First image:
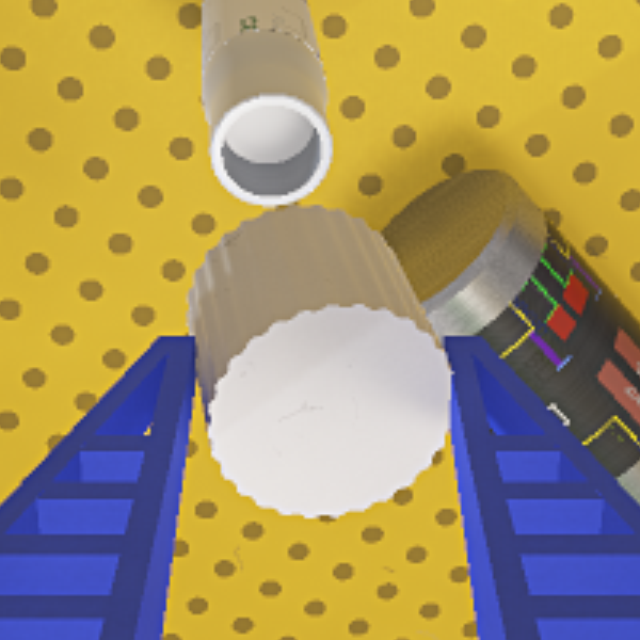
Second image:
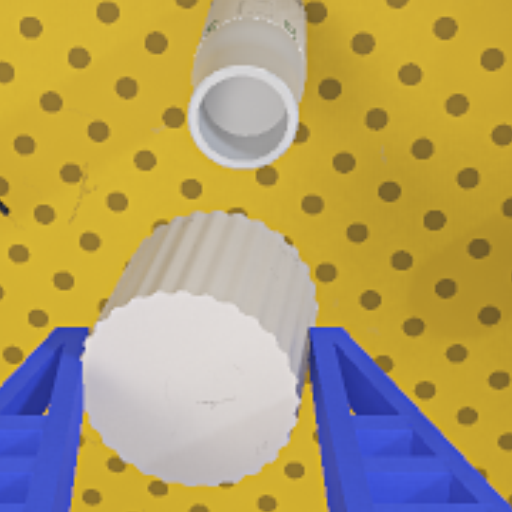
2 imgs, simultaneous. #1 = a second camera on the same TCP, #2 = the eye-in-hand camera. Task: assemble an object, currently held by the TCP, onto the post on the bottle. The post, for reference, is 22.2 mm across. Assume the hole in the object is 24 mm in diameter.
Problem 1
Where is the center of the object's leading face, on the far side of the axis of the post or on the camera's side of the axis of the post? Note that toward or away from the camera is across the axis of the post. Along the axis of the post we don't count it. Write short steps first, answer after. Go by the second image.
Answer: The second image: leading end at (219,300), post at (242,119)
The first image: leading end at (296,303), post at (271,151)
Let g be the gap along the axis, d the offset away from the second image's camera, and s the offset to the right in the second image
s ≈ 0.4 mm
In the second image it looks 27.5 mm out along the axis: 0.34 g + 0.94 d = 27.5
In the first image it looks 20.5 mm out along the axis: 0.41 g - 0.89 d - 0.19 s = 20.5
Solving: g = 63.7 mm, d = 6.2 mm
So: Far side
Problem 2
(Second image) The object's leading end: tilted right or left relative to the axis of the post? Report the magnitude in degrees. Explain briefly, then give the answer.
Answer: Leading end at (219,300)
20 mm back along its center line: (194,369)
If it were straight, that would be at (210,371)
The difference has a component of 15.5 px left
At about 7.42 px/mm, that's 15.5 / 7.42 = 2.1 mm
Its rear end leans asin(2.1 / 20) = 6° that way, so its leading end points right
So: Right, 6 degrees
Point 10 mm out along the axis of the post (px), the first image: (274,175)
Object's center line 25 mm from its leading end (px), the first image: (333,411)
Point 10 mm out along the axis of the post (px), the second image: (240,136)
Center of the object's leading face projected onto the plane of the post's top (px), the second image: (240,147)
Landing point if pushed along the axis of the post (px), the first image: (272,120)
